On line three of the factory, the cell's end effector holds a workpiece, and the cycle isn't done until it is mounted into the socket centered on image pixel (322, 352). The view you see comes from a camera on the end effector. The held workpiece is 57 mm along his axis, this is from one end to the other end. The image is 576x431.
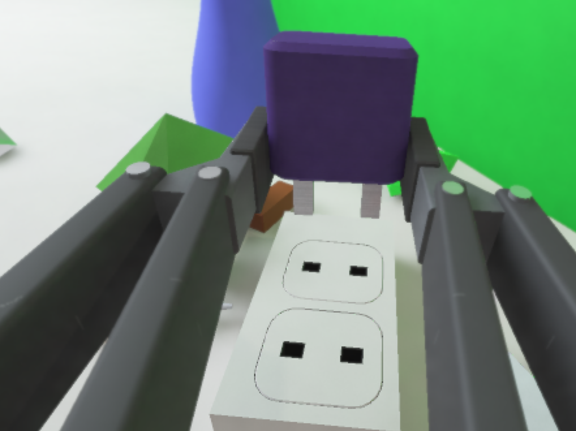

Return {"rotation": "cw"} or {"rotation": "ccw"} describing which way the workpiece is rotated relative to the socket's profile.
{"rotation": "ccw"}
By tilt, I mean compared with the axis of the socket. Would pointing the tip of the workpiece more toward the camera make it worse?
Yes
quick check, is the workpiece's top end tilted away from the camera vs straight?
yes
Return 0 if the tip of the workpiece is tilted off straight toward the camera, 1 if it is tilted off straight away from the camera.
0
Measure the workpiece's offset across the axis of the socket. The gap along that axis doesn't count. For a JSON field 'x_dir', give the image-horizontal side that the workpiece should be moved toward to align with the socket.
left
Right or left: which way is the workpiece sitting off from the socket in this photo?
right
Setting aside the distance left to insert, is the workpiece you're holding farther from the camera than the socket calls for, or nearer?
Farther
